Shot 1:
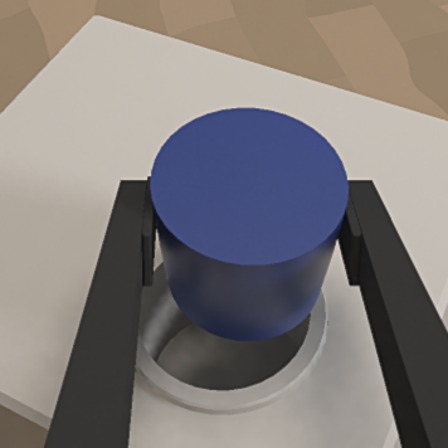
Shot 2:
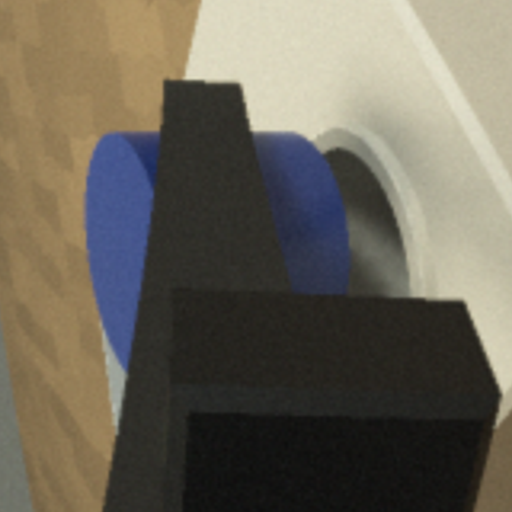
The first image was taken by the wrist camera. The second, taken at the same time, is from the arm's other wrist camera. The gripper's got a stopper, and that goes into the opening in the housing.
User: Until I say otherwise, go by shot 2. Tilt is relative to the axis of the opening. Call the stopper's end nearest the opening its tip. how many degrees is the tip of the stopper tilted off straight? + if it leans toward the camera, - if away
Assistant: -4°

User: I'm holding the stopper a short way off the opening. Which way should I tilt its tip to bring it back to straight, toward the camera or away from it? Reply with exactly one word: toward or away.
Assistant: toward

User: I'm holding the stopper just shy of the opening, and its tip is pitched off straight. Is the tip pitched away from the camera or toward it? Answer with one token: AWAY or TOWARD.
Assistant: AWAY

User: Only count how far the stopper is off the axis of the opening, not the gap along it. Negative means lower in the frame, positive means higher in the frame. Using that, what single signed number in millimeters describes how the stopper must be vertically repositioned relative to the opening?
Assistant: -5.2 mm

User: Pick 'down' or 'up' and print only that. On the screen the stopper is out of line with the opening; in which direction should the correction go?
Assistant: down

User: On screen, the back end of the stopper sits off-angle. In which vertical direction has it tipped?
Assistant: Up

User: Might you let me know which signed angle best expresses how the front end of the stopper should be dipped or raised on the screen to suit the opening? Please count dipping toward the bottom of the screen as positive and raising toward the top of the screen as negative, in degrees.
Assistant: -2°

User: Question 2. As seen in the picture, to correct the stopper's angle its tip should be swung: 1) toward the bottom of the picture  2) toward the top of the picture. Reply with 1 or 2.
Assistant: 2
